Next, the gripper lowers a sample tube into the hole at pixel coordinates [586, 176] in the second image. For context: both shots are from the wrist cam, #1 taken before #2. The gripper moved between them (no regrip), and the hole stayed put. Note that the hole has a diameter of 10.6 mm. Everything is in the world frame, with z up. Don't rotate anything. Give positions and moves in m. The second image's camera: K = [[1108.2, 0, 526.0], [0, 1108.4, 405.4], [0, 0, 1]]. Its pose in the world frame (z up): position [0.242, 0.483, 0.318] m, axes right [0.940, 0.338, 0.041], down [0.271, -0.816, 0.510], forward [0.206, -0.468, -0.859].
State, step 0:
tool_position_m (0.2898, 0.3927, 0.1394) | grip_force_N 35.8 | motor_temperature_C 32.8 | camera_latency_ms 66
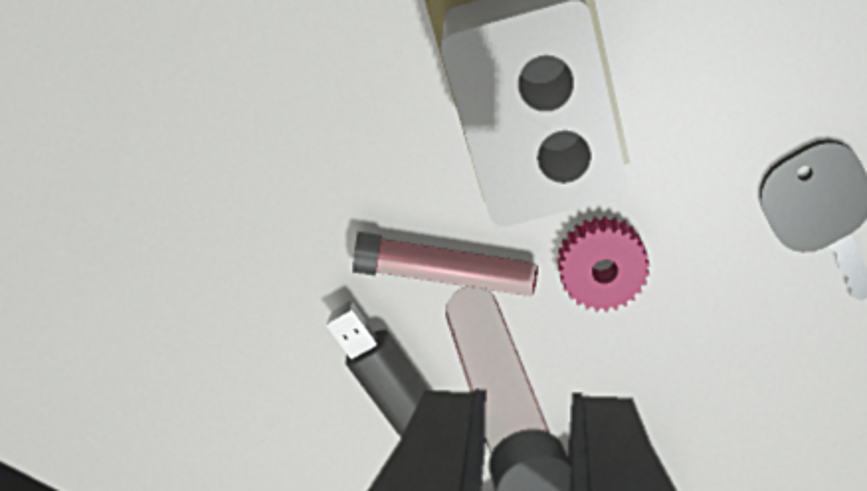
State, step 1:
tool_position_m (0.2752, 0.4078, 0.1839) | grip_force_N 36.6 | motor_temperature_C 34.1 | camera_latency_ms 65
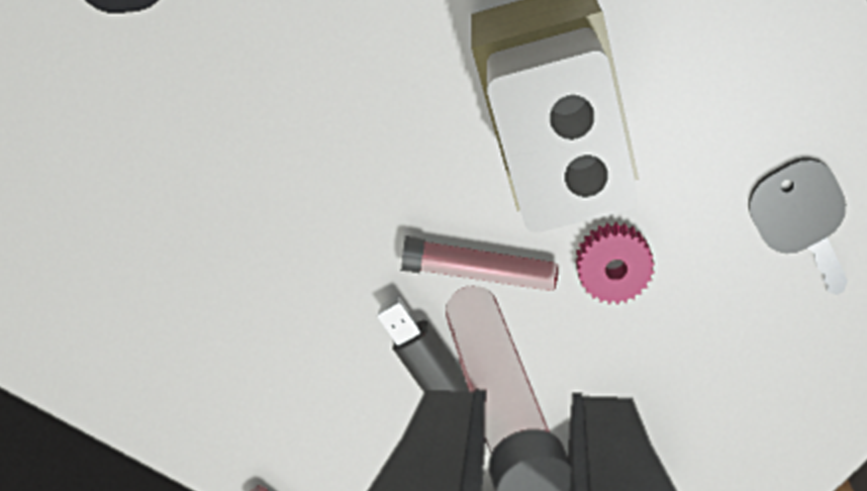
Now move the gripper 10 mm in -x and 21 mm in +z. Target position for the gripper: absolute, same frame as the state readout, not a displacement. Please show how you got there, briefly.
Now at (0.2752, 0.4078, 0.1839)
Move by (-0.0100, 0.0000, 0.0210)
x: 0.2752 - 0.0100 = 0.2652
y: 0.4078 + 0.0000 = 0.4078
z: 0.1839 + 0.0210 = 0.2049
So: (0.2652, 0.4078, 0.2049)

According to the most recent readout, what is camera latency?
65 ms

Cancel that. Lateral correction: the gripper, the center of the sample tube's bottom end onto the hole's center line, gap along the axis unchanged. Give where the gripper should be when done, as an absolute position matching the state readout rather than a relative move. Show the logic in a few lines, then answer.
Now at (0.2752, 0.4078, 0.1839)
Move by (0.0278, 0.0023, 0.0000)
x: 0.2752 + 0.0278 = 0.3030
y: 0.4078 + 0.0023 = 0.4101
z: 0.1839 + 0.0000 = 0.1839
So: (0.3030, 0.4101, 0.1839)

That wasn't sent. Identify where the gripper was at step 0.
(0.2898, 0.3927, 0.1394)
